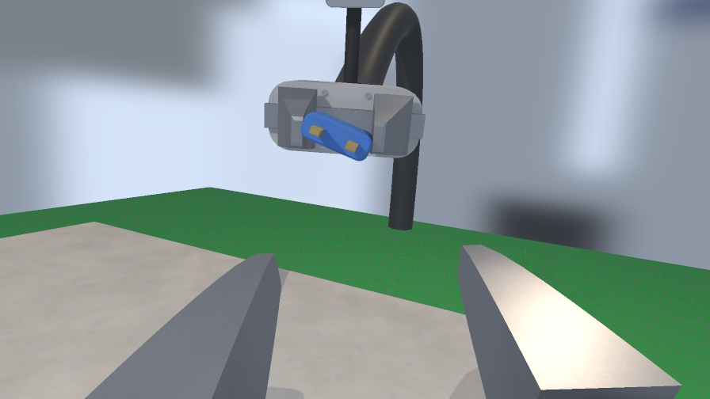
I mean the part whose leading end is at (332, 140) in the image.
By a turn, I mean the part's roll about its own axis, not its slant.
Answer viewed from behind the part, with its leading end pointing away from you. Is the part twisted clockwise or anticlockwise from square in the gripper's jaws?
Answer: anticlockwise
